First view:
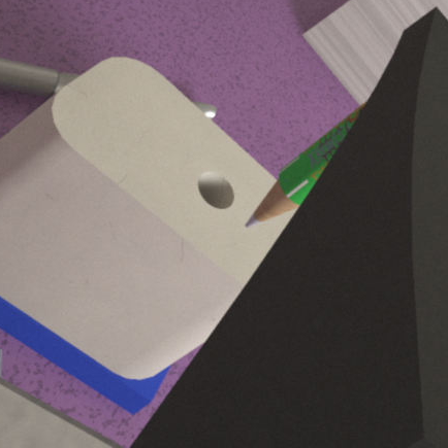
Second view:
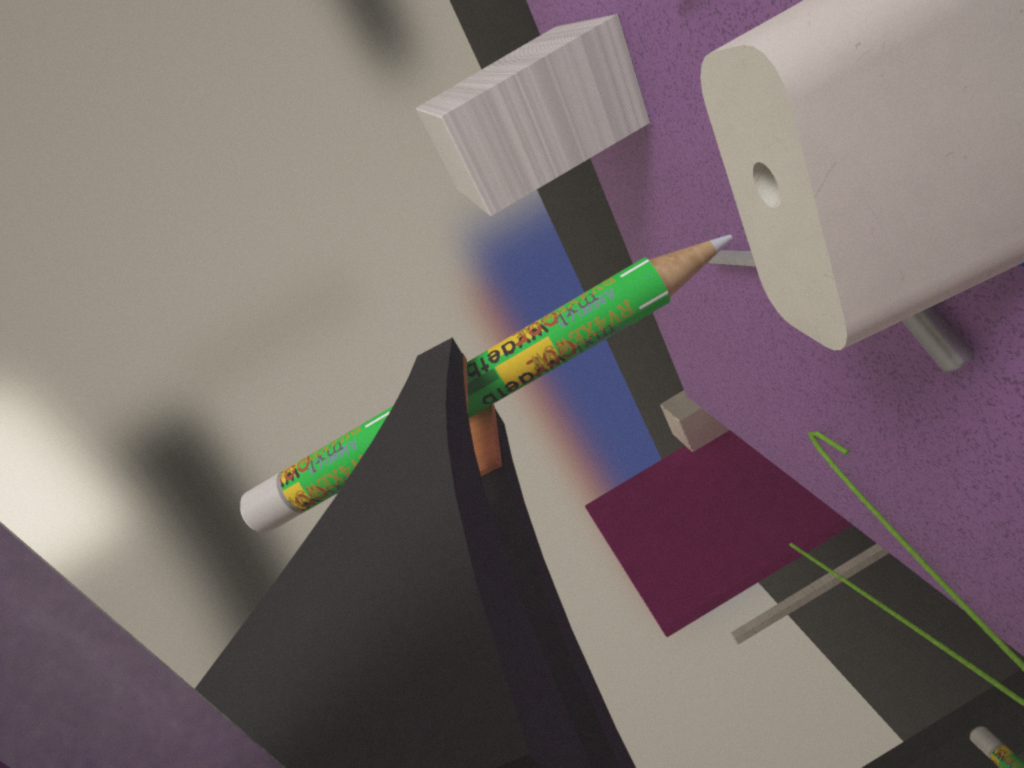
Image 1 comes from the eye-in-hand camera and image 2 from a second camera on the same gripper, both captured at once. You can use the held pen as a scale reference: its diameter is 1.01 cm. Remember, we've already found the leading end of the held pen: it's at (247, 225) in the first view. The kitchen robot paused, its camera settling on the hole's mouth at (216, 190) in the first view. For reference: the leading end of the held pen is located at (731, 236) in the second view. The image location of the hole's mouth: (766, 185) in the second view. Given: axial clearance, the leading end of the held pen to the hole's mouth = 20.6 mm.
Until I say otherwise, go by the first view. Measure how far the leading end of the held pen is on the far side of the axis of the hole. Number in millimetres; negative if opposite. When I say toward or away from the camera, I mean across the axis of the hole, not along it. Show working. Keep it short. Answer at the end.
The first view: leading end at (247, 225), hole at (216, 190)
The second view: leading end at (731, 236), hole at (766, 185)
Let g be the gap along the axis, d the offset away from the first view's camera, and s the offset downward in the first view
s ≈ 11.3 mm
In the first view it looks 0.2 mm out along the axis: 0.78 g + 0.62 d - 0.03 s = 0.2
In the second view it looks 5.6 mm across the axis (down is positive): -0.59 d - 0.81 s = 5.6
Solving: g = 20.6 mm, d = -25.0 mm
=> -25.0

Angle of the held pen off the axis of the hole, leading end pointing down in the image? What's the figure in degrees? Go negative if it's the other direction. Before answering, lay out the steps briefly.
Leading end at (247, 225)
20 mm back along its center line: (311, 175)
If it were straight, that would be at (314, 178)
The difference has a component of 4.5 px up in the image
At about 4.66 px/mm, that's 4.5 / 4.66 = 1.0 mm
Its rear end leans asin(1.0 / 20) = 3° that way, so its leading end points down in the image
=> +3

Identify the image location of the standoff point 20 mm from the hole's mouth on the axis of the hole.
(271, 150)

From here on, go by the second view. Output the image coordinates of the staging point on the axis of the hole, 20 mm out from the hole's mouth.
(687, 226)

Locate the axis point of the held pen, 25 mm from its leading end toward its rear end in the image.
(615, 303)

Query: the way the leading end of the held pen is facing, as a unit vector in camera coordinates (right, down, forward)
[0.86, -0.49, -0.13]

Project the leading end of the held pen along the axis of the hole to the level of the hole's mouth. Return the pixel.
(833, 183)

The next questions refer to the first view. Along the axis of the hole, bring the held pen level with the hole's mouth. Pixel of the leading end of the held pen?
(180, 272)
